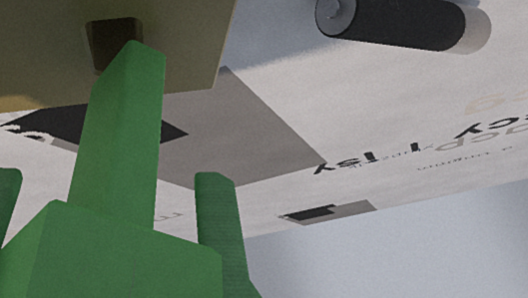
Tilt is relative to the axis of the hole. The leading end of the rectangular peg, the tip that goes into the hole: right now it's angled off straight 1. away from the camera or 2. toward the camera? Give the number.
1

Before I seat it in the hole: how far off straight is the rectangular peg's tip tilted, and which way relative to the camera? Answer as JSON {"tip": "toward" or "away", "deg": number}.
{"tip": "away", "deg": 13.6}

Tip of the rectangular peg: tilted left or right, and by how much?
Right by 11.5°

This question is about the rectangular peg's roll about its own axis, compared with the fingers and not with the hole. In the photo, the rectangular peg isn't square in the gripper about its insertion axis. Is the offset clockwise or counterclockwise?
Clockwise

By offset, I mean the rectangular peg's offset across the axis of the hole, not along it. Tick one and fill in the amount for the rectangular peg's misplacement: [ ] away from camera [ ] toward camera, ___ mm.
Away from camera, 4.0 mm

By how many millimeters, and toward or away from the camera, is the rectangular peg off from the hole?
4.0 mm away from the camera.

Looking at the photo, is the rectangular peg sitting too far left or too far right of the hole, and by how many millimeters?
Too far right, 2.0 mm

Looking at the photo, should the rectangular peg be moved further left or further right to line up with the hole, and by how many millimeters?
Further left, 2.0 mm

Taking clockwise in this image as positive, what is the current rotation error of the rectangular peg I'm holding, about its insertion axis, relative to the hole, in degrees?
+31.2°

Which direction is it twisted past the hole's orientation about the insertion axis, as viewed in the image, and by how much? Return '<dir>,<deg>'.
clockwise,31.2
